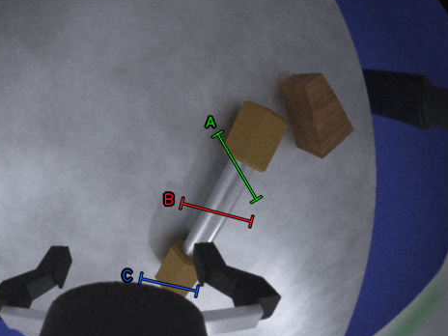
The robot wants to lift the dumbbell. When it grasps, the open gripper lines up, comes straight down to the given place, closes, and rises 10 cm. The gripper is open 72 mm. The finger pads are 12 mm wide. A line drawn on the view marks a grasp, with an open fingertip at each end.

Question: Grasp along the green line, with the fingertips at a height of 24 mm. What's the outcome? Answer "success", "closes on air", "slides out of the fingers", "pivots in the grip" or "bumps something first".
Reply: slides out of the fingers
